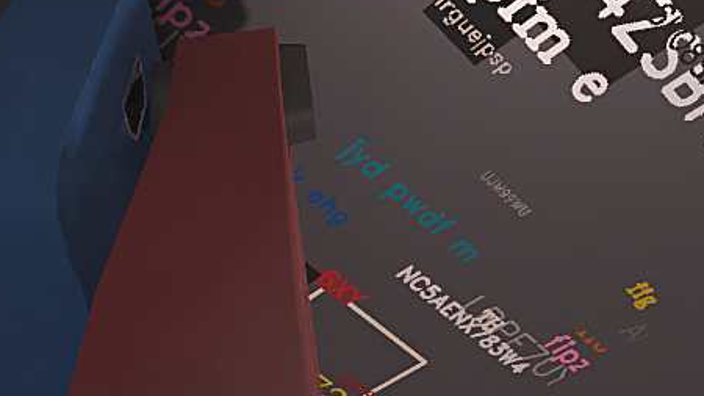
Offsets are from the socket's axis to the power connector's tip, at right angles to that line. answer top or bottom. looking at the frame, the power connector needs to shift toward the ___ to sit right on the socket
top

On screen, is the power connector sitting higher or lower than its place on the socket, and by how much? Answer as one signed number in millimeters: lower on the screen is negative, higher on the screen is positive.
-2.2 mm

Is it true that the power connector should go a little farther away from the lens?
No
